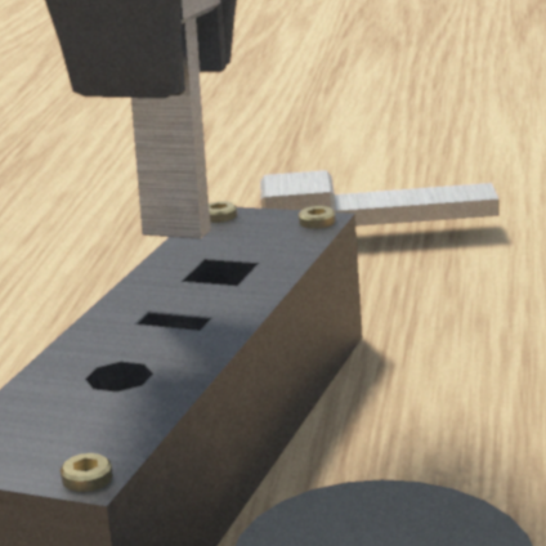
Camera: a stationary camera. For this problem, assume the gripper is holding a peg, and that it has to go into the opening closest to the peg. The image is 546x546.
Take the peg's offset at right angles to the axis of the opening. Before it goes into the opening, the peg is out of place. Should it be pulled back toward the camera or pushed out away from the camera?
Pulled back

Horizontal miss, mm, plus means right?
1.9 mm

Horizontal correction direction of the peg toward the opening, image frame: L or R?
L

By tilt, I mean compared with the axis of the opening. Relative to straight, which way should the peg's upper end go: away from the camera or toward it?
Its upper end should go toward the camera.

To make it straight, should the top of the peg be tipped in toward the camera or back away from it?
It should be tipped 3 degrees in toward the camera.

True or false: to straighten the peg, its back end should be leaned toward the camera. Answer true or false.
true
